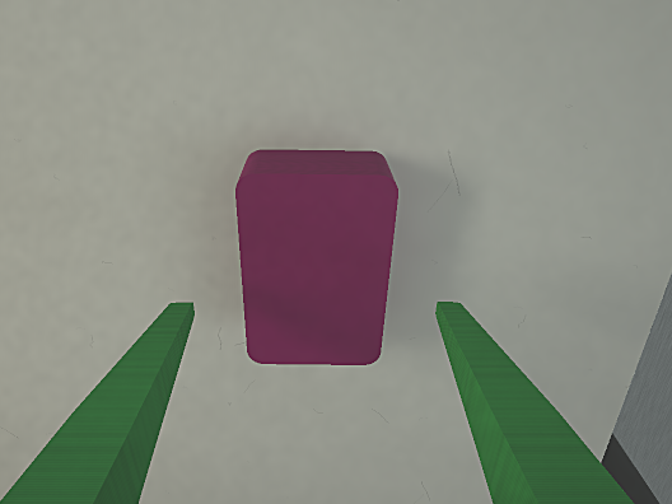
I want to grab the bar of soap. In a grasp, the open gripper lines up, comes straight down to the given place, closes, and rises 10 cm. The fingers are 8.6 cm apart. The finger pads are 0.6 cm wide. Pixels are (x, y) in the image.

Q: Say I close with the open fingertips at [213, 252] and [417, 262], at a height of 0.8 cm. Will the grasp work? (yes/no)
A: yes
